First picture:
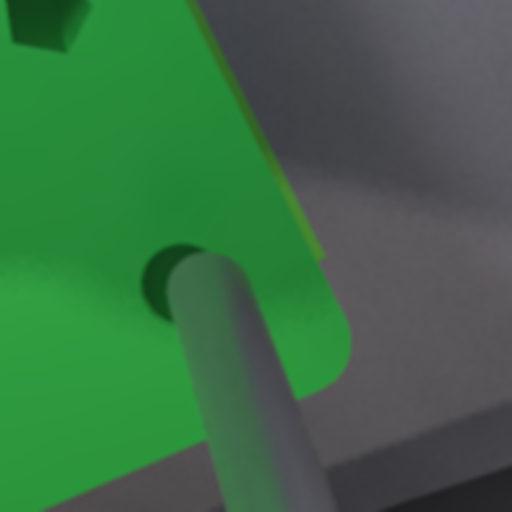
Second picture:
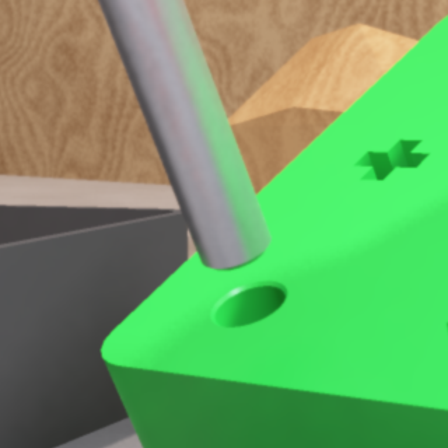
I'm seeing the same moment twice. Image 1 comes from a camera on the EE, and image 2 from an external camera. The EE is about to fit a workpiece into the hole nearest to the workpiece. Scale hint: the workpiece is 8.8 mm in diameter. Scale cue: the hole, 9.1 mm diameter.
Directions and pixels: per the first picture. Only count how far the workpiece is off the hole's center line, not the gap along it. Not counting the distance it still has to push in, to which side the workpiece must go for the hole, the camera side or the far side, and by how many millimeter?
To the far side, 4.7 mm.
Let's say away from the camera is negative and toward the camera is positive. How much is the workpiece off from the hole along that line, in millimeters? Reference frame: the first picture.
+4.7 mm
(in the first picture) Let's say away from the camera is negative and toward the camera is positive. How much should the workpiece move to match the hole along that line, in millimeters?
-4.7 mm
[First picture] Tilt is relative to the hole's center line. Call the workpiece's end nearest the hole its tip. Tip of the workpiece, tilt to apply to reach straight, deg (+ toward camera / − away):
-2°
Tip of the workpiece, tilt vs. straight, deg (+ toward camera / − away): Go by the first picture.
2°
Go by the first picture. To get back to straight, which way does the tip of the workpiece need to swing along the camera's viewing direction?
Away from the camera
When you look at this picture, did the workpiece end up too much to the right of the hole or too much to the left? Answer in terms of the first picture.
right
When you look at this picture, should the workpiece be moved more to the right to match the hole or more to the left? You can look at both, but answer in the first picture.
left
